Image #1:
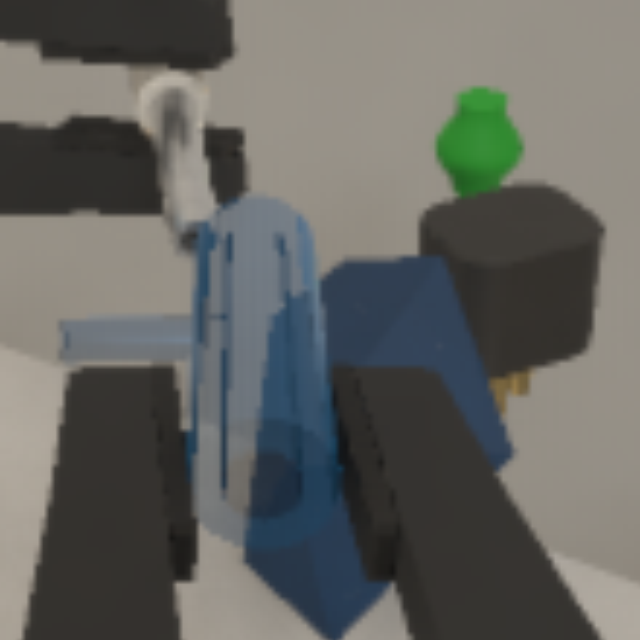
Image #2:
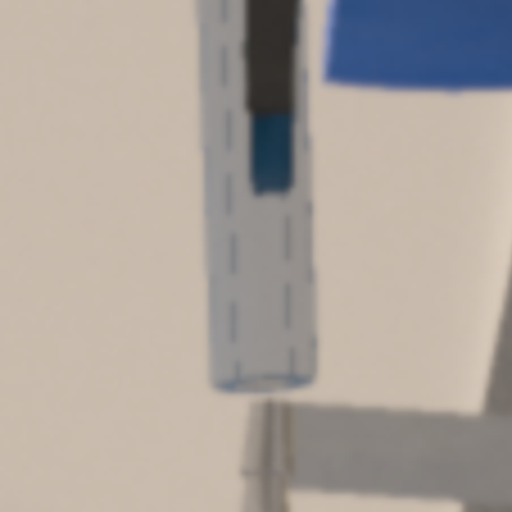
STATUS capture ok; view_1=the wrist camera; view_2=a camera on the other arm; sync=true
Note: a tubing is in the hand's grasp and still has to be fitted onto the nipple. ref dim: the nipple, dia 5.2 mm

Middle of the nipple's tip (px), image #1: x=195, y=240
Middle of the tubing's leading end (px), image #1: x=254, y=249
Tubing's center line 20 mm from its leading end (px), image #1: x=258, y=350
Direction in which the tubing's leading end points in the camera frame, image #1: [0.11, -0.44, 0.89]
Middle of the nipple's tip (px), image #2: x=270, y=404
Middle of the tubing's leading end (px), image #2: x=264, y=384
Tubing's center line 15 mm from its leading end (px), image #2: x=258, y=232
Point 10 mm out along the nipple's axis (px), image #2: x=276, y=301
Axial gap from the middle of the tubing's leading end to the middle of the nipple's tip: 3.2 mm
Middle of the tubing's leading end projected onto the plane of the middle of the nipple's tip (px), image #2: x=262, y=416
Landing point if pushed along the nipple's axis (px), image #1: x=250, y=232

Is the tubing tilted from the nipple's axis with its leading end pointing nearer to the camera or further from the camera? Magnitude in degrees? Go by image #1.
6° further

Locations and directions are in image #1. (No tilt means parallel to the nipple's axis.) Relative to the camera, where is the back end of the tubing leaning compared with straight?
Toward the camera

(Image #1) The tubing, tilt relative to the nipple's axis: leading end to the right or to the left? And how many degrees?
4° right

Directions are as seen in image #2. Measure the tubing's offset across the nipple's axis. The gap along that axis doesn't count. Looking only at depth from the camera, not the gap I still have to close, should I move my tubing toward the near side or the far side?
Toward the near side.

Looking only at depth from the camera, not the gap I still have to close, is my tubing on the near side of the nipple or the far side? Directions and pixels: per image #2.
It's on the far side.
